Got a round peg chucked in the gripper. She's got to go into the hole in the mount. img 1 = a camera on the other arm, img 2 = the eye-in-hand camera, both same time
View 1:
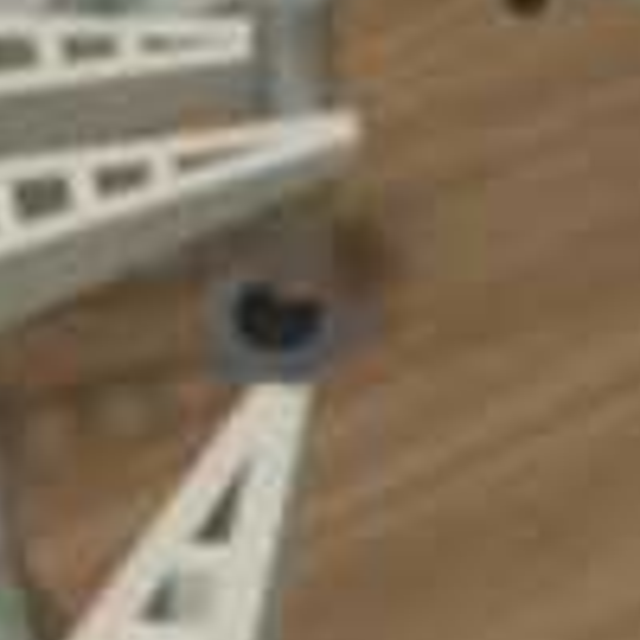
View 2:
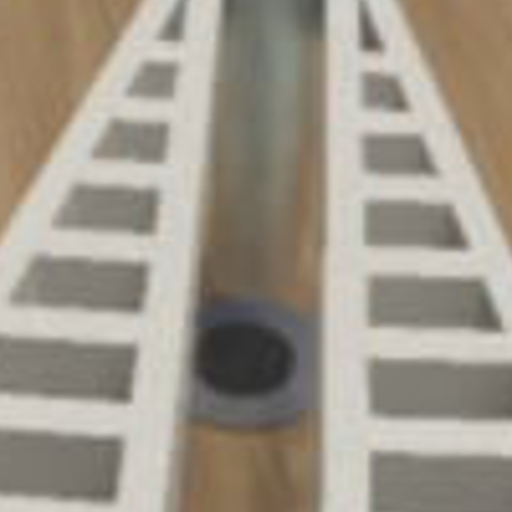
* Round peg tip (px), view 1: (297, 268)
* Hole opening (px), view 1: (276, 314)
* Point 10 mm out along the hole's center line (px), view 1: (274, 274)
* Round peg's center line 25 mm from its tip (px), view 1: (294, 161)
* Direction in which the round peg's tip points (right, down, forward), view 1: [-0.02, 0.53, 0.85]
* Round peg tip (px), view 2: (254, 269)
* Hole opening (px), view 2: (242, 358)
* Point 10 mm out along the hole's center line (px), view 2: (246, 296)
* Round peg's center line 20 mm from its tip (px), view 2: (264, 129)
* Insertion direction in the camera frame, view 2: [-0.01, 0.87, 0.50]
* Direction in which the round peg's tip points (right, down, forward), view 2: [-0.02, 0.87, 0.50]
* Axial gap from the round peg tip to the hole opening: 11.3 mm
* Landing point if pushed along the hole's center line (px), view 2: (250, 340)
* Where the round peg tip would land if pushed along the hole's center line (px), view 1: (298, 313)
